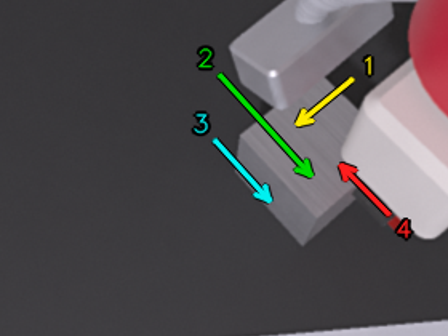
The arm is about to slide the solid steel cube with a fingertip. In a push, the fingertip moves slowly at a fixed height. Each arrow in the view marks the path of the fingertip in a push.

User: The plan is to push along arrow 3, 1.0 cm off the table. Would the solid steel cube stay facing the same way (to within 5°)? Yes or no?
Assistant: No
